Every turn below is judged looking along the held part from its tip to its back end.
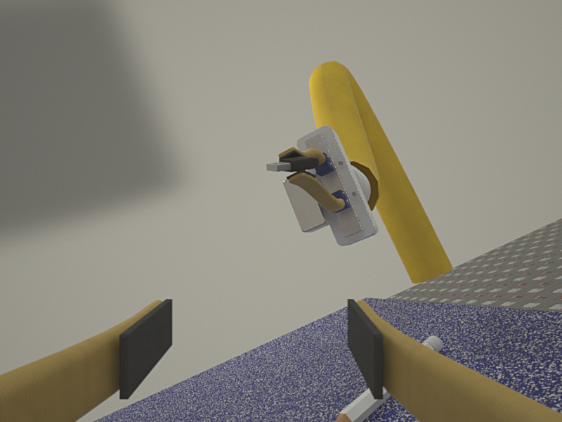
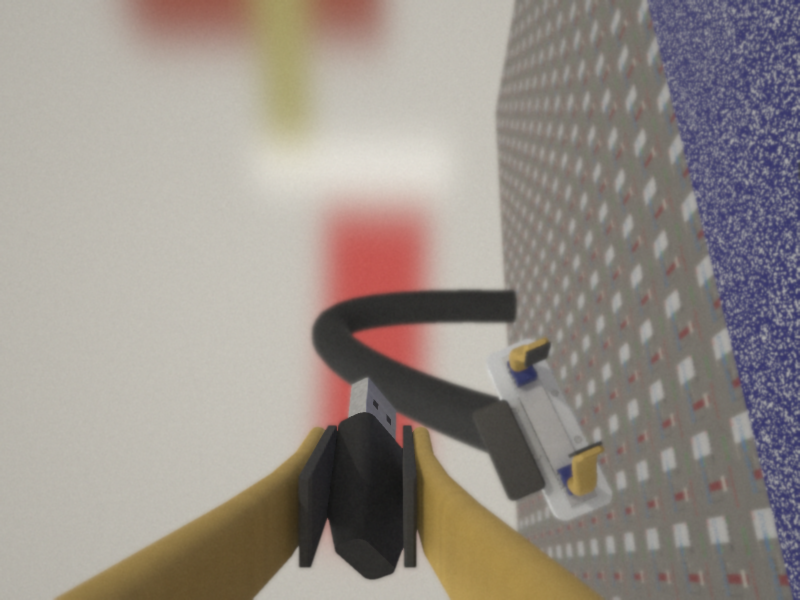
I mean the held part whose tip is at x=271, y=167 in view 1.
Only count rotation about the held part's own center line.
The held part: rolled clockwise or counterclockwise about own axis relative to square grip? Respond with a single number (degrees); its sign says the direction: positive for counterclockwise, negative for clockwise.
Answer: -31

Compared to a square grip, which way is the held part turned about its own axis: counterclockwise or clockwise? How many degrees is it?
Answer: 31° clockwise
